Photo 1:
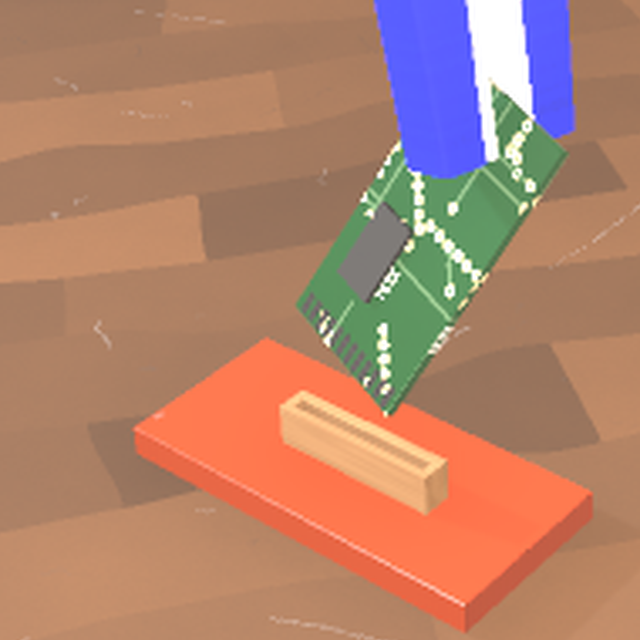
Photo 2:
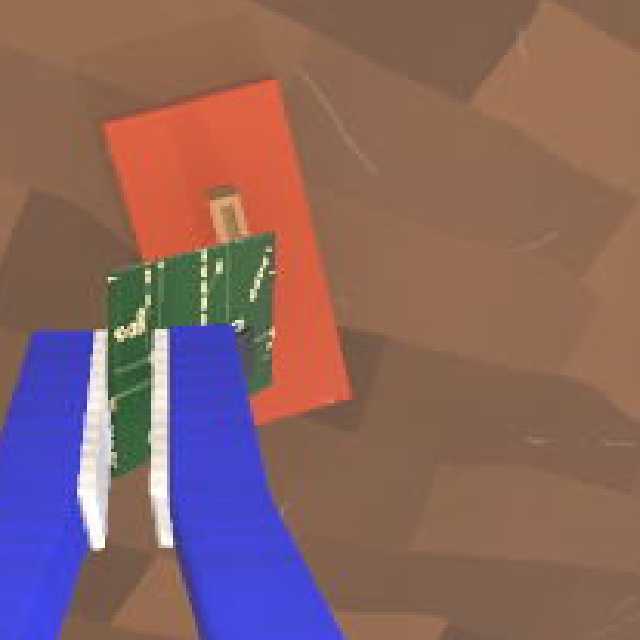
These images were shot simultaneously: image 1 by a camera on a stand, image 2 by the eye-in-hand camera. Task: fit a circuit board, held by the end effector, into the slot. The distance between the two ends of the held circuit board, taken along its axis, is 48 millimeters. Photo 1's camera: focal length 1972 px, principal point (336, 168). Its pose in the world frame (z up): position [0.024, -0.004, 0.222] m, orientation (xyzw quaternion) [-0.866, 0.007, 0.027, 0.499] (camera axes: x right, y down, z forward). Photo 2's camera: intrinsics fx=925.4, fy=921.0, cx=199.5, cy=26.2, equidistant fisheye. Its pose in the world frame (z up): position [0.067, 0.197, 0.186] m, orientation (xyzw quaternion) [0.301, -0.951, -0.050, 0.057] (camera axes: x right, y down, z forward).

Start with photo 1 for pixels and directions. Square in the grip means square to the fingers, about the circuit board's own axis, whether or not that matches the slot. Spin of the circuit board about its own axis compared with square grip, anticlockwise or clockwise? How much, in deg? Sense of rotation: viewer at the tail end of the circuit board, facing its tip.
5° clockwise
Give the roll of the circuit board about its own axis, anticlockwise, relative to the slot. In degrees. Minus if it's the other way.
-13
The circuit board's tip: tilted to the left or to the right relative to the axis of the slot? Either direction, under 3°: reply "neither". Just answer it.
left
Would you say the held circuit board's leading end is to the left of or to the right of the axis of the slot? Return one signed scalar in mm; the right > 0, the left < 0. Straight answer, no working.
-2.2
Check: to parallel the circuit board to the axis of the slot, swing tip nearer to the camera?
no
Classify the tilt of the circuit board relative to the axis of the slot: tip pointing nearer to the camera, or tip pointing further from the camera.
nearer
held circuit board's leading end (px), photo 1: (342, 360)
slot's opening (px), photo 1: (361, 432)
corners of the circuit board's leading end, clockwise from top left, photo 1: (294, 306), (301, 306), (393, 416), (385, 416)
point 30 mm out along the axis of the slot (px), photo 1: (351, 269)
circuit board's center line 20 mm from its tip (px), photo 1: (410, 255)
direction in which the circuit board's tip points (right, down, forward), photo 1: [-0.50, 0.80, 0.33]
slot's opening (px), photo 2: (243, 273)
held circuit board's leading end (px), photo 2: (269, 308)
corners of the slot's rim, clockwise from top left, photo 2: (220, 208), (231, 205), (265, 333), (254, 336)
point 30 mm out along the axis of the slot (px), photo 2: (268, 350)
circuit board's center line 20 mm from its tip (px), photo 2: (215, 332)
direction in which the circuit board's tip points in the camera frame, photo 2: [0.45, 0.10, 0.89]
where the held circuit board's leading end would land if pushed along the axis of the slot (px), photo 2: (257, 273)
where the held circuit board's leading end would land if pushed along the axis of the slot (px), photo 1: (347, 438)
